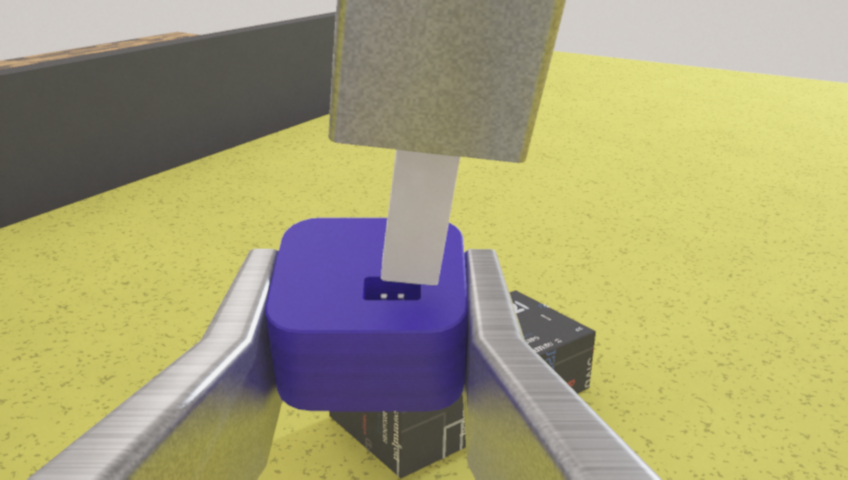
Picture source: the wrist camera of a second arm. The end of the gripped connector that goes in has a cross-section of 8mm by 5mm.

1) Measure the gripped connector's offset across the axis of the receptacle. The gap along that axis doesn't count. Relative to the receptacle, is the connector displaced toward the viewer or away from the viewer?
Toward the viewer
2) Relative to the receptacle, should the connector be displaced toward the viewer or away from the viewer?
Away from the viewer
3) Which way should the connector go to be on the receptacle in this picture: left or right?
left
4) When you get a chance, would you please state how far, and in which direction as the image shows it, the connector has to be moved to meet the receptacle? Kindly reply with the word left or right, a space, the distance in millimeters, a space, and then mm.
left 2.6 mm
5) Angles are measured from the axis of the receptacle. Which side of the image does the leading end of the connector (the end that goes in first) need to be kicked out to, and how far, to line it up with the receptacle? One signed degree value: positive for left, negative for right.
-7°
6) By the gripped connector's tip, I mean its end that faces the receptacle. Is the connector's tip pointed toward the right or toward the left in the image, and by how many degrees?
Toward the left, 7°
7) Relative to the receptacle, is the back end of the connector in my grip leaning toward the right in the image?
Yes
